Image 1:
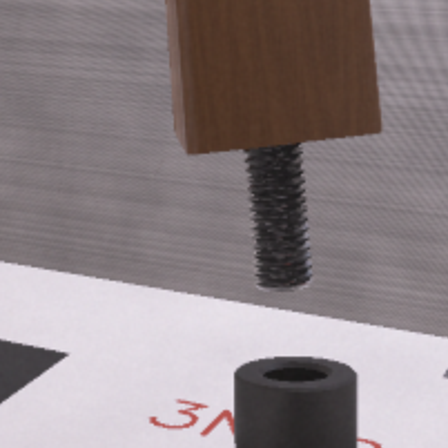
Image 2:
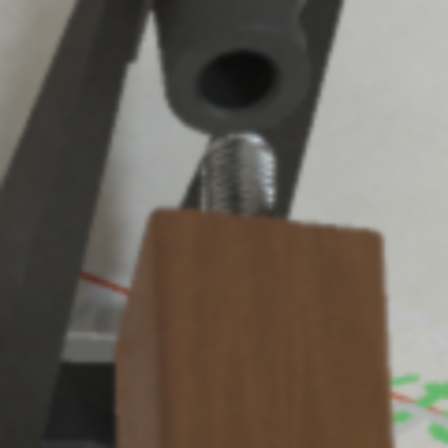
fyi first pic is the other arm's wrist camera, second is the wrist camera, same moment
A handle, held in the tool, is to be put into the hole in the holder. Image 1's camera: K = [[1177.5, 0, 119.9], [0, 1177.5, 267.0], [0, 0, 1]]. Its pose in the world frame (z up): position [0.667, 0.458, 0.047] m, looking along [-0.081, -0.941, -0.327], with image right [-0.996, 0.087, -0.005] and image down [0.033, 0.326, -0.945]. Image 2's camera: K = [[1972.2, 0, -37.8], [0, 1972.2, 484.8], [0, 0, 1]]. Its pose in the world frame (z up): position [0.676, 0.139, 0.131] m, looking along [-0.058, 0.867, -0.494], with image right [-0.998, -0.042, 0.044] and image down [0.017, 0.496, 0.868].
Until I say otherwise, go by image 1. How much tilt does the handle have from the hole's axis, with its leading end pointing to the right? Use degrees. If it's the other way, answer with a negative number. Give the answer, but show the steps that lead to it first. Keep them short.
Leading end at (284, 284)
30 mm back along its center line: (265, 60)
If it were straight, that would be at (283, 59)
The difference has a component of 17.2 px to the left
At about 7.76 px/mm, that's 17.2 / 7.76 = 2.2 mm
Its rear end leans asin(2.2 / 30) = 4° that way, so its leading end points to the right
So: 4
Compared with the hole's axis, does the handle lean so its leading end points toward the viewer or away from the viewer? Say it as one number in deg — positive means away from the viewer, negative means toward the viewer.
3
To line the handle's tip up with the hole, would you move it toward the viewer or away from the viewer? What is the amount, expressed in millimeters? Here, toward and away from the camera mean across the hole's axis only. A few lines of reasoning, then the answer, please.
Image 1: leading end at (284, 284), hole at (295, 371)
Image 2: leading end at (237, 157), hole at (237, 84)
Let g be the gap along the axis, d the offset away from image 1's camera, and s the offset to the right in image 1
s ≈ -1.4 mm
In image 1 it looks 11.7 mm out along the axis: 0.96 g + 0.27 d = 11.7
In image 2 it looks 7.9 mm out along the axis: 0.66 g - 0.66 d + 0.37 s = 7.9
Solving: g = 12.3 mm, d = -0.4 mm
So: Away, 0.4 mm
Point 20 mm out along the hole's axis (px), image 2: (260, 205)
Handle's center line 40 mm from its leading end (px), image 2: (250, 443)
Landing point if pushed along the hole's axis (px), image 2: (224, 85)
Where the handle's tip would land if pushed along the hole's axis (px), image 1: (284, 372)
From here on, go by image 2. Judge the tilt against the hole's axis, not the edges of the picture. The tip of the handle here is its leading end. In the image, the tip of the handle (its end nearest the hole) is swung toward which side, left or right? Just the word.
right
